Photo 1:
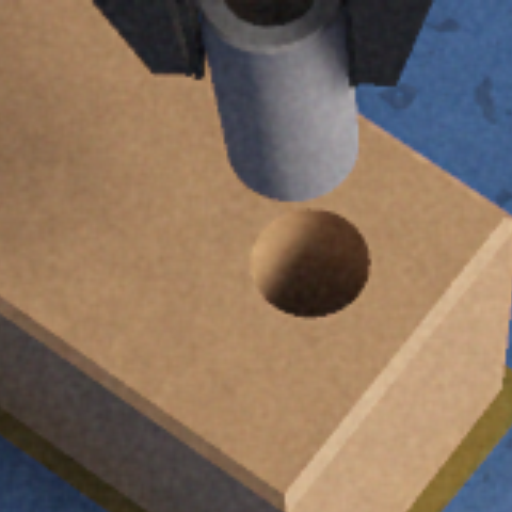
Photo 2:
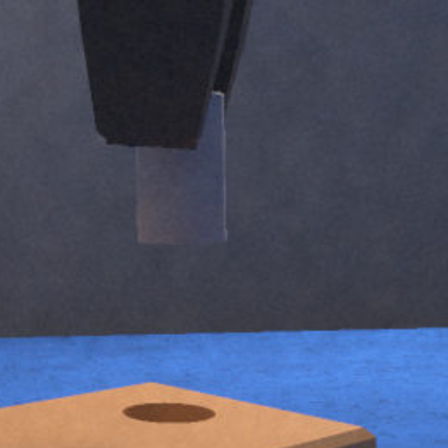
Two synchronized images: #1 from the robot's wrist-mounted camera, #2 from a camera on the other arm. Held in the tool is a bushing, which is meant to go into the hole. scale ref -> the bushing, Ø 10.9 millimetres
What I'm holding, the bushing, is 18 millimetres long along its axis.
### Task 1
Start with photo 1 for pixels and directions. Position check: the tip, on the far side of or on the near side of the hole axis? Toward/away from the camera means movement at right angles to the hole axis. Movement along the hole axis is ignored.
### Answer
near side
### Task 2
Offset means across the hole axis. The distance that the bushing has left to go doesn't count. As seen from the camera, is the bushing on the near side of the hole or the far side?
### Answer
near
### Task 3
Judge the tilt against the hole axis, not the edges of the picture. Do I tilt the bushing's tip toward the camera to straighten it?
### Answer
No.
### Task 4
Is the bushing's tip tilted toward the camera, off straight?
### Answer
Yes.
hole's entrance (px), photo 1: (310, 262)
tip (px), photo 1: (292, 143)
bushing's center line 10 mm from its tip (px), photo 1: (280, 61)
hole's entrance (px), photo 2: (168, 412)
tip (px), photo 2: (181, 240)
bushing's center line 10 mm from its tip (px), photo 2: (180, 159)
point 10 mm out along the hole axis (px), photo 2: (170, 330)
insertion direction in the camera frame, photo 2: [-0.02, 1.00, -0.03]
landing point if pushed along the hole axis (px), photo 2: (177, 413)
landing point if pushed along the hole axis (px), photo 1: (310, 273)
